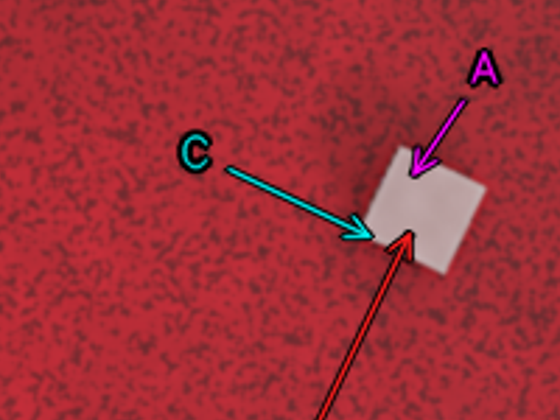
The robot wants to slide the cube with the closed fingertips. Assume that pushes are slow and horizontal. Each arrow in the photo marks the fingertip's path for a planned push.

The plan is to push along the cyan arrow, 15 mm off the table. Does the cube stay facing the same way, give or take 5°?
No
